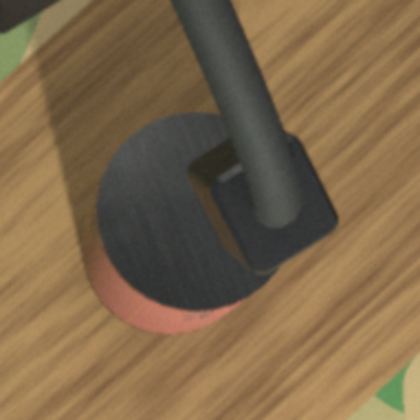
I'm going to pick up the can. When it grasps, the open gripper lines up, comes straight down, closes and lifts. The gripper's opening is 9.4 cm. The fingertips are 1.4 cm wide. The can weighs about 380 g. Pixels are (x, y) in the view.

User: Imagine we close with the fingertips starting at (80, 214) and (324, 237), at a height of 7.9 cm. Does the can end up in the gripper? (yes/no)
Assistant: yes
